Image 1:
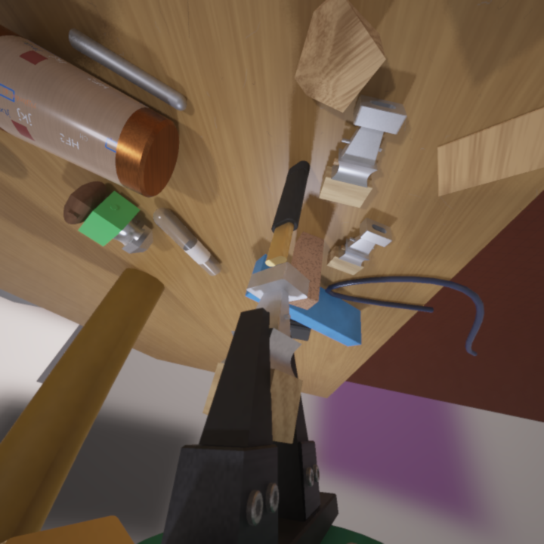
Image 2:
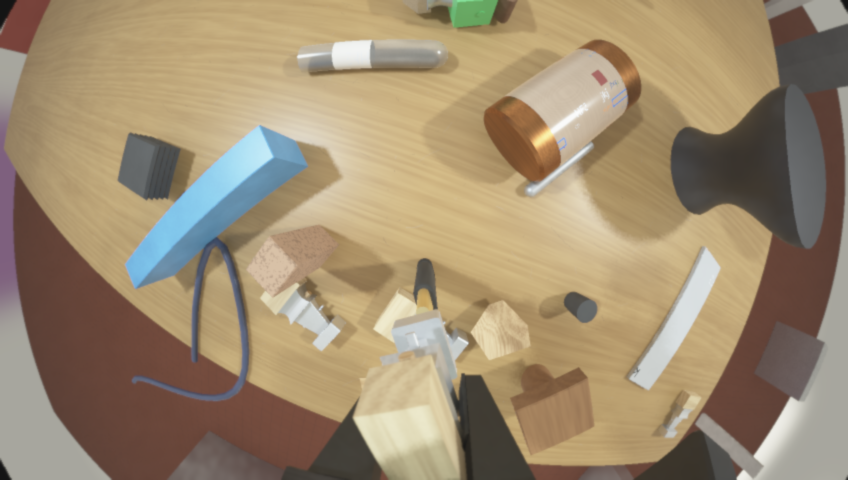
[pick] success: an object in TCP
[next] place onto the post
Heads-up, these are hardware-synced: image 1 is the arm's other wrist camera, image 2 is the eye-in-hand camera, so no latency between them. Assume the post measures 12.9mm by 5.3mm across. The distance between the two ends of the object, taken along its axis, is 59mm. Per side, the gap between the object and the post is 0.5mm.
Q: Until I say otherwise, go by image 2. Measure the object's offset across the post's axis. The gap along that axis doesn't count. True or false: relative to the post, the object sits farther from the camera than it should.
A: True
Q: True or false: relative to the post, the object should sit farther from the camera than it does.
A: False
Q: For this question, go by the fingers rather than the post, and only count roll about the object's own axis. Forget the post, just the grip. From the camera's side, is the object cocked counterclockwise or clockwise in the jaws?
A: counterclockwise
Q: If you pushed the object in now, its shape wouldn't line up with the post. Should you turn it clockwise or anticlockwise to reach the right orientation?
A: Turn it clockwise.
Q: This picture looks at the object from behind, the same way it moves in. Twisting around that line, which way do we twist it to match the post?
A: Clockwise.
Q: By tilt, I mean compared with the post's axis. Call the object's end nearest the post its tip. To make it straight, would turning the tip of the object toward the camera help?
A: Yes
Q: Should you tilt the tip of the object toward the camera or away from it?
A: toward
